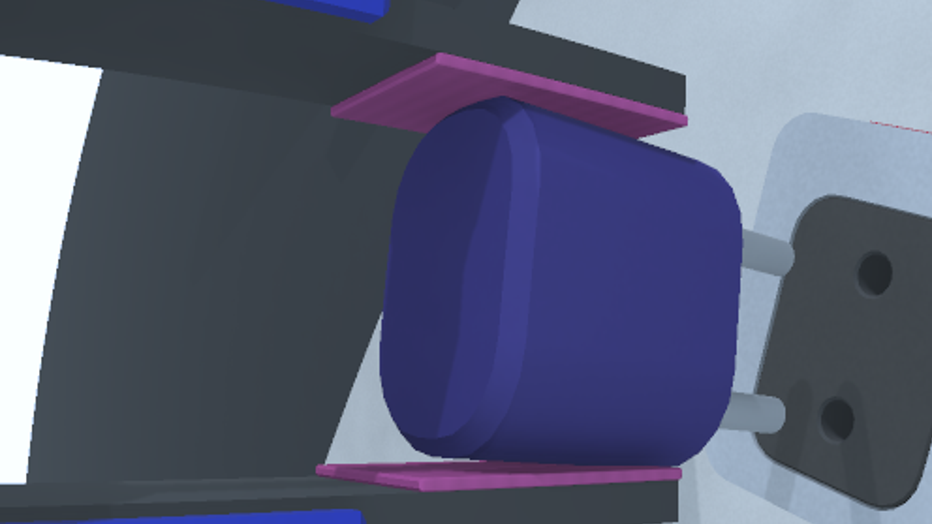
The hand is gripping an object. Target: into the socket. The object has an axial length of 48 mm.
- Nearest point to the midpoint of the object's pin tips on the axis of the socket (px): [804, 344]
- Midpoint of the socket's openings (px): [854, 348]
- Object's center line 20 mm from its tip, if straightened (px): [655, 326]
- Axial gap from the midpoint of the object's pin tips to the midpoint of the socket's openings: 9.7 mm
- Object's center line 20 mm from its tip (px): [658, 313]

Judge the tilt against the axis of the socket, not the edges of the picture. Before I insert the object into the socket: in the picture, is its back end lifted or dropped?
Lifted

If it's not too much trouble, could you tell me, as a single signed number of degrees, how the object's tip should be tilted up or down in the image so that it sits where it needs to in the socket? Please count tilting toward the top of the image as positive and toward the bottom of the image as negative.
+4°
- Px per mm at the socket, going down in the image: 8.0
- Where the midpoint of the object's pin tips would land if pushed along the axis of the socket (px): [828, 341]
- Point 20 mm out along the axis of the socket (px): [745, 339]

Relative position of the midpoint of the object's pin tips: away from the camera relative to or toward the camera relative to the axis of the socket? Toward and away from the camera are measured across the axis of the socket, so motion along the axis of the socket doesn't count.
Away

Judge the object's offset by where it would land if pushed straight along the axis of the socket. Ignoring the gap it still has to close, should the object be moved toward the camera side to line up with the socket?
Yes
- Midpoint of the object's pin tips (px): [778, 336]

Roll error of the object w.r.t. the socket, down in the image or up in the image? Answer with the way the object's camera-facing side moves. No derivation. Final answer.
Up

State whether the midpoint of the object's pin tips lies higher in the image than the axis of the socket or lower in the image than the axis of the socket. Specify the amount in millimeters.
Higher, 0.6 mm

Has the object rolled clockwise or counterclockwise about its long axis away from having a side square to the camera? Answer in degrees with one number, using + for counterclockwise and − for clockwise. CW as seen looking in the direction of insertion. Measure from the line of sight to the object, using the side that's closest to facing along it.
11
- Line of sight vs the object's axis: 41°

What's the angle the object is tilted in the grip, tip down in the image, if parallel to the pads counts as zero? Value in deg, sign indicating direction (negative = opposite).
4
